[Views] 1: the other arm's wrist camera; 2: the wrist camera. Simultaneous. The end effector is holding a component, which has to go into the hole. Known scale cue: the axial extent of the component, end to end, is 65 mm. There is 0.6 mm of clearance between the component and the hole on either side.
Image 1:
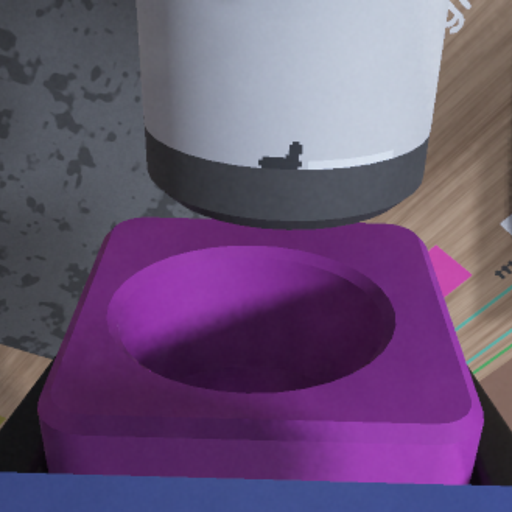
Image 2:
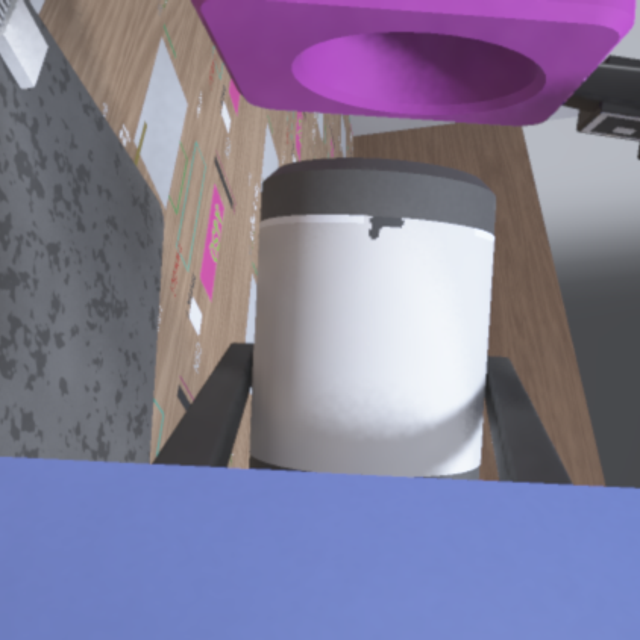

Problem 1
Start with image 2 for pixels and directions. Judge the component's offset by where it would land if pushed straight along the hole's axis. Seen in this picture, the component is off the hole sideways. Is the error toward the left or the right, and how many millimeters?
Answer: Toward the left, 5.1 mm
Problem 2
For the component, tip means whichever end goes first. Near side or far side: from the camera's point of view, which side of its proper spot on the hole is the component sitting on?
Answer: Near side
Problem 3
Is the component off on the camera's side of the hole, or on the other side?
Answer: the camera's side
